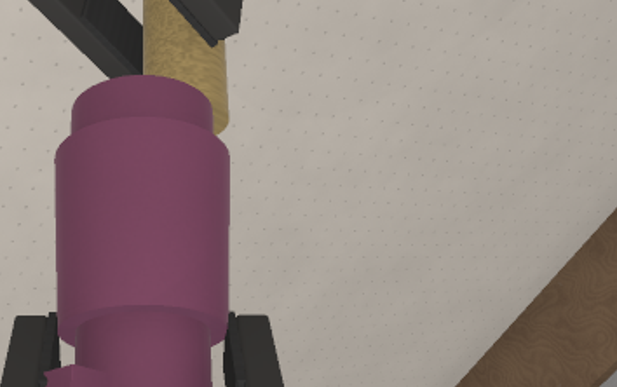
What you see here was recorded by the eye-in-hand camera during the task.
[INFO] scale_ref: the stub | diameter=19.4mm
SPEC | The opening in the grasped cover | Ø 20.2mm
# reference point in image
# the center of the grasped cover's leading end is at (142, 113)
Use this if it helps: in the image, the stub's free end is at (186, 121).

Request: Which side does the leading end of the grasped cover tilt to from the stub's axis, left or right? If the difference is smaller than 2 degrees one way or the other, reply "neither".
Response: neither
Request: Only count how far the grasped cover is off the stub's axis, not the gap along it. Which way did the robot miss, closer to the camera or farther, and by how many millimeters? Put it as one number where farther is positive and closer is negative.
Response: -7 mm
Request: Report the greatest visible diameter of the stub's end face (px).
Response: 86 px
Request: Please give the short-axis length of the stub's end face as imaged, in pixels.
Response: 44 px
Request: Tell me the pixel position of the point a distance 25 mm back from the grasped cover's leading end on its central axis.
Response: (142, 217)
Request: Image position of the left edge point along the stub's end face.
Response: (143, 122)
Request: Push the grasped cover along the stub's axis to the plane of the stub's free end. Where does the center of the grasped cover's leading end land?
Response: (142, 105)
